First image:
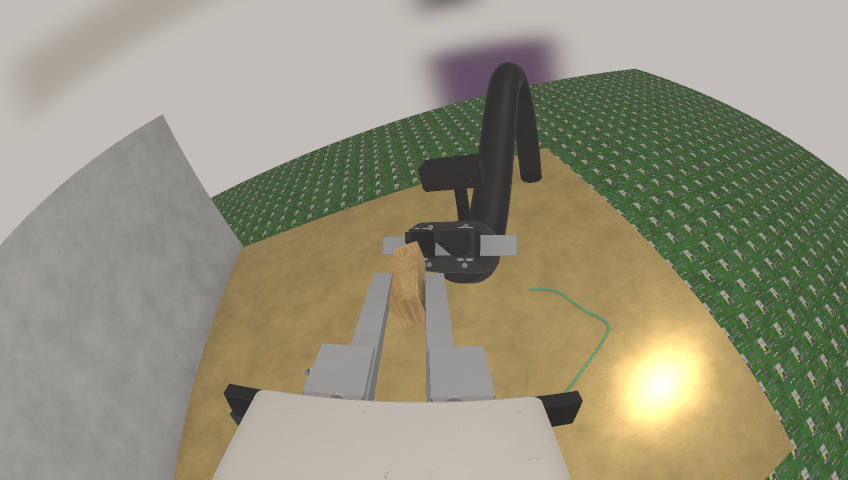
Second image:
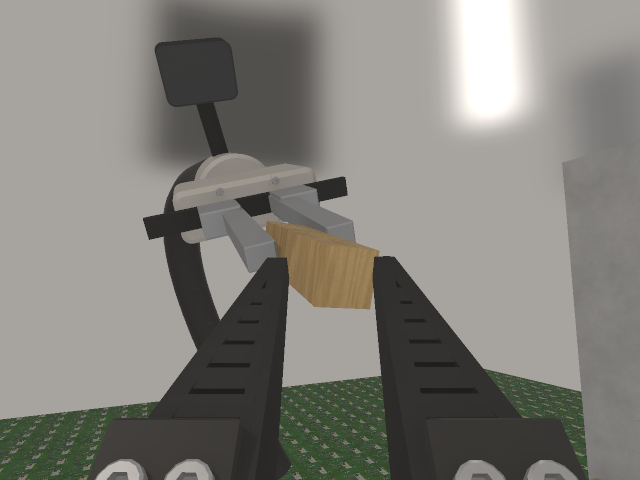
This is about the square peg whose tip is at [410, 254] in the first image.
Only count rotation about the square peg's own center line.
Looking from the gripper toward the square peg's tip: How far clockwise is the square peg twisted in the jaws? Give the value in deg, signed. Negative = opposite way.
-20
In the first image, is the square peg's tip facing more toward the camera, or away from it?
Away
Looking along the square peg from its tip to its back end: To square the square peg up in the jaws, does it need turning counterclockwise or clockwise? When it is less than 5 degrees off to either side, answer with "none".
Counterclockwise
